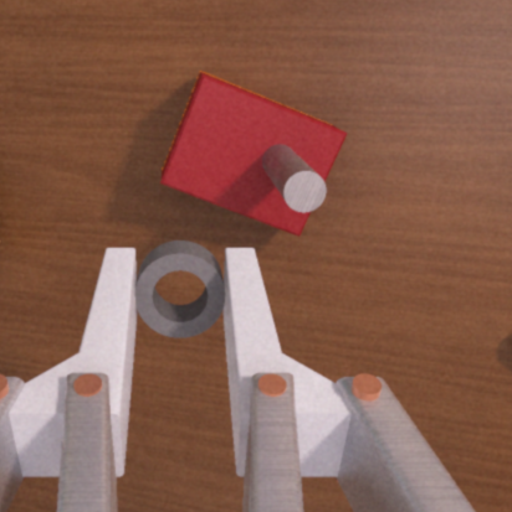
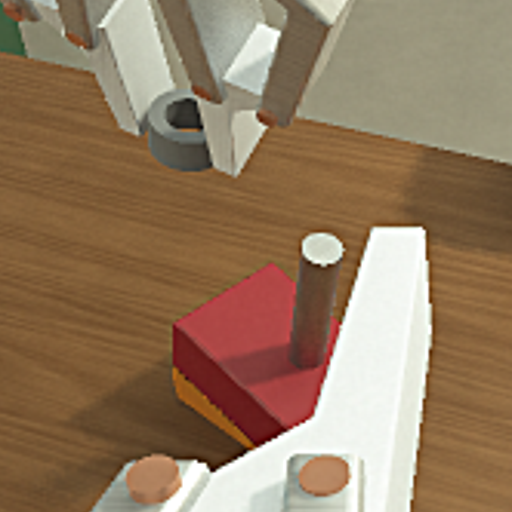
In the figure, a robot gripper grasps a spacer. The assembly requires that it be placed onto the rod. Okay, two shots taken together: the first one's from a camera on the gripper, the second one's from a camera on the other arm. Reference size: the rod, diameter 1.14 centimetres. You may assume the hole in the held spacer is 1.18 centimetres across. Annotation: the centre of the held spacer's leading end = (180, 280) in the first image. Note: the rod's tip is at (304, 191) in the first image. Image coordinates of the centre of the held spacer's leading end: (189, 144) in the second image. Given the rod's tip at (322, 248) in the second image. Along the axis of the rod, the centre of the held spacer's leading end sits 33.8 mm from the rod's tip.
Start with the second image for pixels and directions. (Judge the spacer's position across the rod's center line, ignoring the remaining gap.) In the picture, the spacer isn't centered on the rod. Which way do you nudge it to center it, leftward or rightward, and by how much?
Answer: Rightward, 36.1 mm
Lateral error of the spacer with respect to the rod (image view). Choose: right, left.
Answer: Left
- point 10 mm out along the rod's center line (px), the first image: (311, 200)
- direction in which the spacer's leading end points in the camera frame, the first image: [0.00, -0.32, 0.95]
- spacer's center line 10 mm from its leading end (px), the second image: (189, 115)
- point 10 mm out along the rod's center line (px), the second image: (326, 225)
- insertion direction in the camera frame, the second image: [-0.23, 0.63, 0.74]
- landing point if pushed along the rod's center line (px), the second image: (187, 233)
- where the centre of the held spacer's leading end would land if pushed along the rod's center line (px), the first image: (180, 239)
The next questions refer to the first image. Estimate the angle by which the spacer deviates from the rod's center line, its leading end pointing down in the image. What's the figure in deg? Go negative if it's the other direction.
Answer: 0.0
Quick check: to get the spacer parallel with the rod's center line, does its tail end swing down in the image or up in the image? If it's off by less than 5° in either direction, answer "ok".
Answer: ok
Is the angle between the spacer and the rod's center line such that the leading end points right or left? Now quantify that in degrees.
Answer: 0.0°
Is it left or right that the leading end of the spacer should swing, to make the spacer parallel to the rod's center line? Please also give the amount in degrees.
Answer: 0.0°
